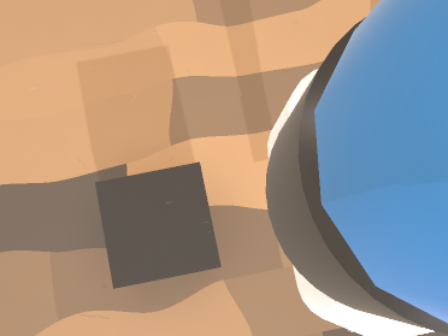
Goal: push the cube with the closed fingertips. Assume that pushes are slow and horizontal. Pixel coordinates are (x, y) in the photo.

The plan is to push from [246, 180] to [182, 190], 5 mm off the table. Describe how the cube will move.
It slides, and turns counterclockwise by about 15° (seen from above).
